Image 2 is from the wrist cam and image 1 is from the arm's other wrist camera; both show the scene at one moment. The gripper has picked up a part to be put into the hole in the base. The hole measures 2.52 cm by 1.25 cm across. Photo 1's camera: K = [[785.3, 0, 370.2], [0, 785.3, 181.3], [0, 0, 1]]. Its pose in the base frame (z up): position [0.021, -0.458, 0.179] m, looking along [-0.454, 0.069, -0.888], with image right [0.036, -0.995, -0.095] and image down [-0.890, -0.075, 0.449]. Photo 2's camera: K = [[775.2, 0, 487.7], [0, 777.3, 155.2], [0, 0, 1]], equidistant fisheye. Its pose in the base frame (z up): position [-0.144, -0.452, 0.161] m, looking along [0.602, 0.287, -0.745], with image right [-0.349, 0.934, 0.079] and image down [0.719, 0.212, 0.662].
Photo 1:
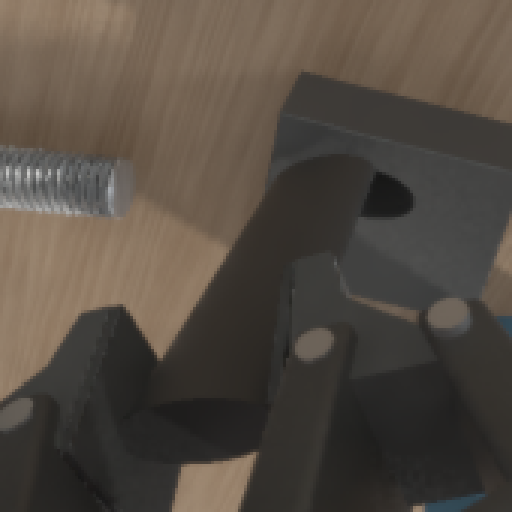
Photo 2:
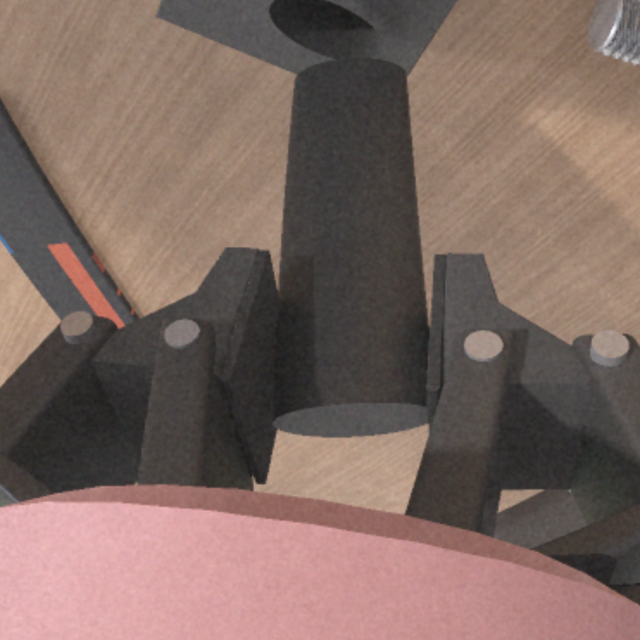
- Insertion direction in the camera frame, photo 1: [0.10, -0.45, 0.89]
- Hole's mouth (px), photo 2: (326, 29)
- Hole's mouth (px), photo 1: (358, 191)
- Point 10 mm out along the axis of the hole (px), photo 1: (353, 213)
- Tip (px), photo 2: (350, 78)
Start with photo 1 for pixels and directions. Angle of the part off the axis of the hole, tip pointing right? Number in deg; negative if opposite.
4
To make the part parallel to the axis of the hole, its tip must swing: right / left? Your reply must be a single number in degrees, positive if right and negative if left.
-4
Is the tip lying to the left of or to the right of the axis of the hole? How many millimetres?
8.1 mm left
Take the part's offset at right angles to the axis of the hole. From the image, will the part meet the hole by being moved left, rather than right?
No
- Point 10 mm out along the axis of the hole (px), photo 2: (322, 56)
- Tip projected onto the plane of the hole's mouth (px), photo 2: (352, 59)
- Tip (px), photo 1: (323, 178)
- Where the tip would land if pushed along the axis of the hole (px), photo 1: (327, 164)
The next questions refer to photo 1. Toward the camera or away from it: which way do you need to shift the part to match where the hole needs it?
Away
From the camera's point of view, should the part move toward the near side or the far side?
Toward the far side.
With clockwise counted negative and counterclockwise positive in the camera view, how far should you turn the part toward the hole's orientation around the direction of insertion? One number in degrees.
-30°
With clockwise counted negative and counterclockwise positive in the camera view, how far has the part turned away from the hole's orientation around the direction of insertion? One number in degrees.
+30°
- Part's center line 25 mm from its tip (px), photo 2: (349, 165)
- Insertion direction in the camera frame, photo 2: [-0.08, -0.66, 0.75]
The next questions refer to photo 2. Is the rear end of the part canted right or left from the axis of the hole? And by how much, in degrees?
3 degrees right
